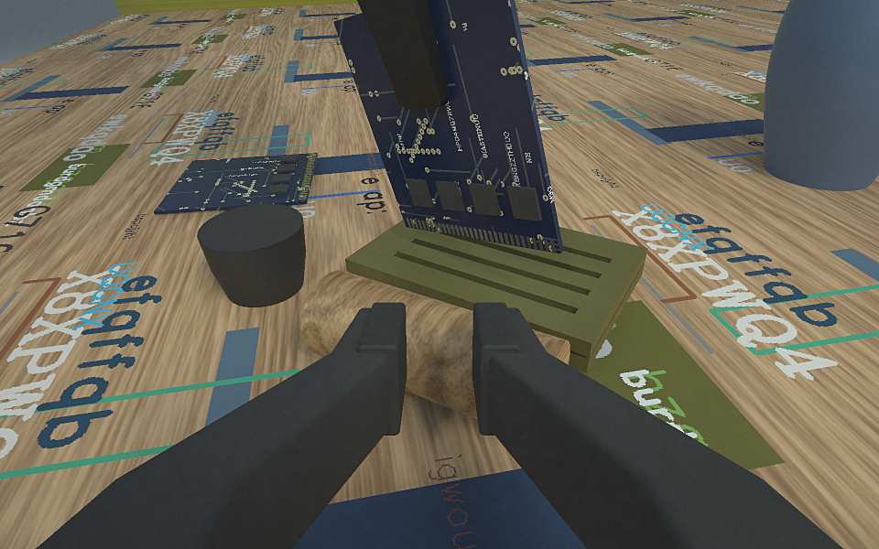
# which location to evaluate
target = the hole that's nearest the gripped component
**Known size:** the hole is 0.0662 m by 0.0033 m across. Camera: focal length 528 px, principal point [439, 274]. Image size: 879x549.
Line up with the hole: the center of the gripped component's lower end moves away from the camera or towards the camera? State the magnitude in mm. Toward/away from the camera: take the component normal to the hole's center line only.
towards, 0.7 mm
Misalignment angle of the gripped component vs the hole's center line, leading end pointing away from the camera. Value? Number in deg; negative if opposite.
-2
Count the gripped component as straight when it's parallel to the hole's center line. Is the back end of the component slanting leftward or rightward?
It slants leftward.
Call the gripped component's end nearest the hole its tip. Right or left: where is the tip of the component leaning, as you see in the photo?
right
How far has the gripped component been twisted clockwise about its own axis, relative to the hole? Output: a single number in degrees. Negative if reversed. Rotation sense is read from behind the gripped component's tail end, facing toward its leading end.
12
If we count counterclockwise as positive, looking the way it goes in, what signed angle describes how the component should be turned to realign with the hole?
12°
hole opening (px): [477, 279]
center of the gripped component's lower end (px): [474, 237]
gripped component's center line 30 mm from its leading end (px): [447, 145]
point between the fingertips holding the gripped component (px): [432, 103]
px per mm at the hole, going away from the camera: 1.7
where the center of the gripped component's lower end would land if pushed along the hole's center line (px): [473, 277]
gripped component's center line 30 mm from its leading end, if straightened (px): [475, 143]
